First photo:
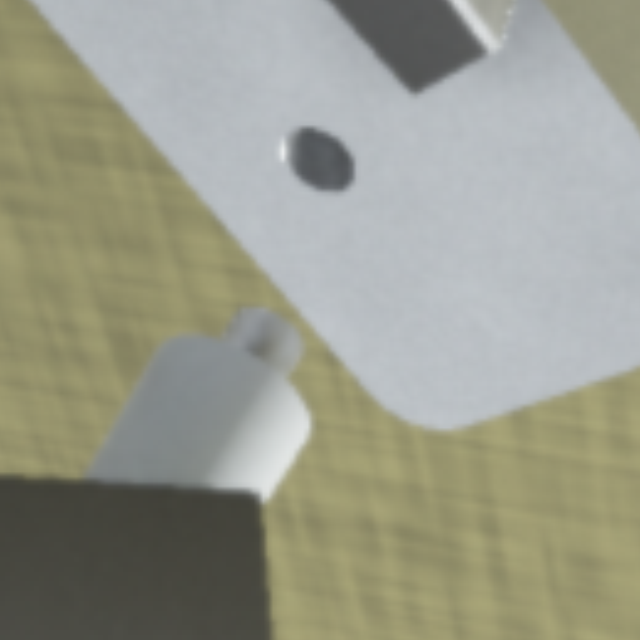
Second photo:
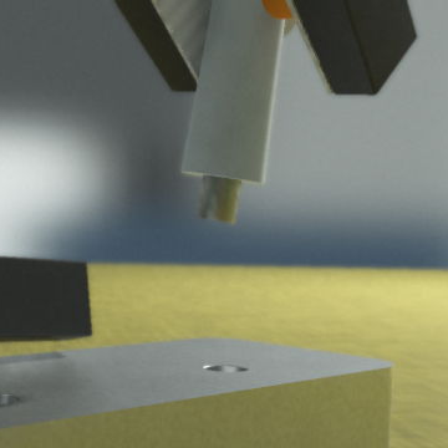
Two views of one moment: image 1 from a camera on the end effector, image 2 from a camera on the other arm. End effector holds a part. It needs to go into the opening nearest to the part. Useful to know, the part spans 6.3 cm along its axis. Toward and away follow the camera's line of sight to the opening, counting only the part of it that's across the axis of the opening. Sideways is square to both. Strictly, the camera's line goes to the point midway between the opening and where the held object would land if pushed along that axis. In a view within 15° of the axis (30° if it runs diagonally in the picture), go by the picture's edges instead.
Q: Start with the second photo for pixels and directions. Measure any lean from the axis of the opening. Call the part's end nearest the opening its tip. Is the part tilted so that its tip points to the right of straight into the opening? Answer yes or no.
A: no
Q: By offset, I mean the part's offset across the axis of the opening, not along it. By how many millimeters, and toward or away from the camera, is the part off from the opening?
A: 5.0 mm away from the camera.
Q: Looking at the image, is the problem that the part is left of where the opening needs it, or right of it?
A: It's left of it.
